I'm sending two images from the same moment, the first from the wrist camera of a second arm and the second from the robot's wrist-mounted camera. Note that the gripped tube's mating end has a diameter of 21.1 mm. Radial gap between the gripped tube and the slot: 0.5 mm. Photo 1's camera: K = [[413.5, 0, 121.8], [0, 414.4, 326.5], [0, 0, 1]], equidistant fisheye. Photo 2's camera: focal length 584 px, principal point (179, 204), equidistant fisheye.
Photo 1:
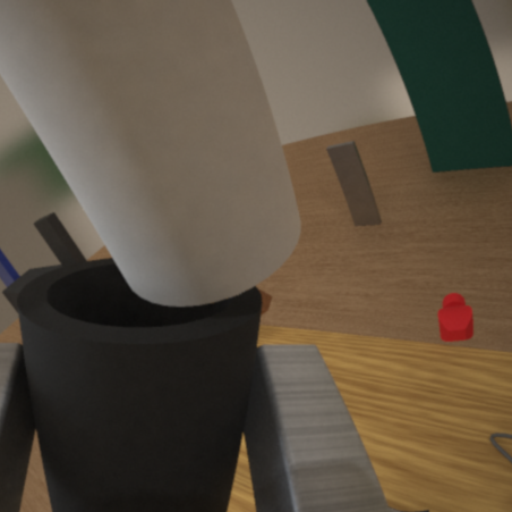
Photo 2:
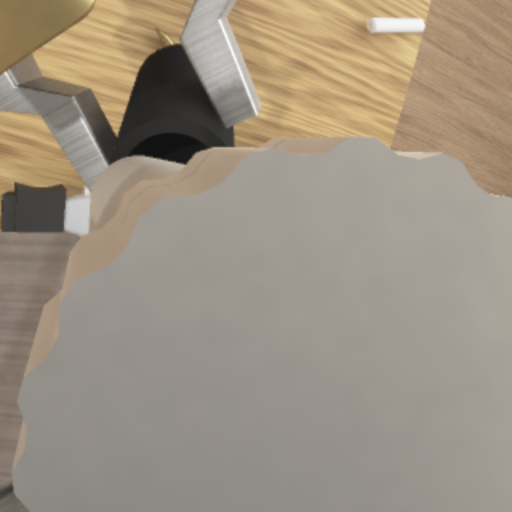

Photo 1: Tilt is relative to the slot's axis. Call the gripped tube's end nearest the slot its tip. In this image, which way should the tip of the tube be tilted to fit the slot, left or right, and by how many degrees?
Left, 22 degrees

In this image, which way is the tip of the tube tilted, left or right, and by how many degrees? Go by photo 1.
Right, 22 degrees

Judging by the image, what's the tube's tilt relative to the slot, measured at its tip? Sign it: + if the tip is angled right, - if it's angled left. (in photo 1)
22°

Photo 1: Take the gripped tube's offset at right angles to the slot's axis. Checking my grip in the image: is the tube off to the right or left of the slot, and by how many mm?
Right, 8.3 mm

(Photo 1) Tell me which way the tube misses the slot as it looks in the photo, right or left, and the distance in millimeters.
Right, 8.3 millimeters

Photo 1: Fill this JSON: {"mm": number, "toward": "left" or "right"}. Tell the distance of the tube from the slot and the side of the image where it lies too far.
{"mm": 8.3, "toward": "right"}

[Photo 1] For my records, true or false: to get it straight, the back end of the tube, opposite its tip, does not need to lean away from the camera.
False

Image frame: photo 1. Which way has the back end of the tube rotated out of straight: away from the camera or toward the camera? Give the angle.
Toward the camera, 22°

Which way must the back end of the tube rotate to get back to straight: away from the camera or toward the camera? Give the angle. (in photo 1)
Away from the camera, 22°
